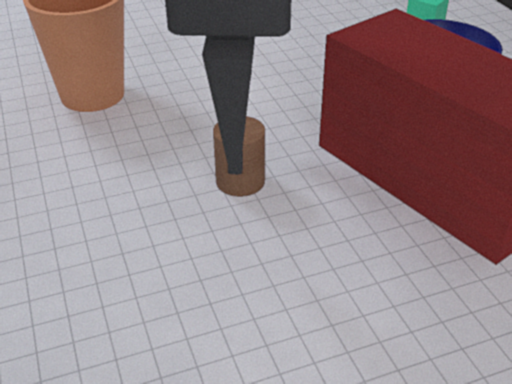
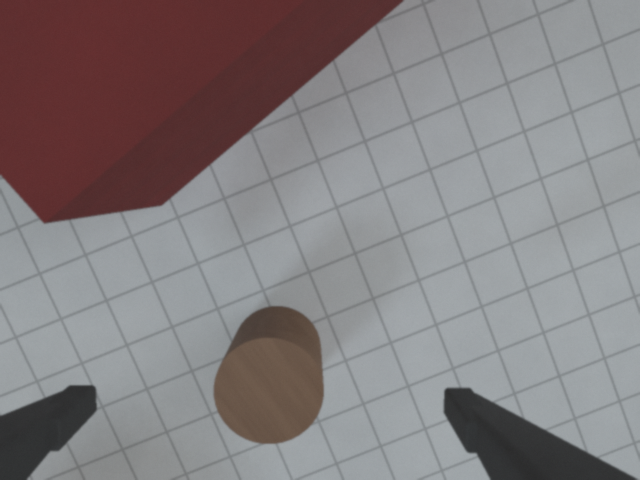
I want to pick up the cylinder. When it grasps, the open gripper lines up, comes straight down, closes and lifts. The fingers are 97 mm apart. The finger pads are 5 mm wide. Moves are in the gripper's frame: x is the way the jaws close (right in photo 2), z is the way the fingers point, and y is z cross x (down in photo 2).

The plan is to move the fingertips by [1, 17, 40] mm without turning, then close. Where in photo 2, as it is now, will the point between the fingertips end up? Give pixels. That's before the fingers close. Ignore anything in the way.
[281, 400]

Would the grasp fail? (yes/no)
yes
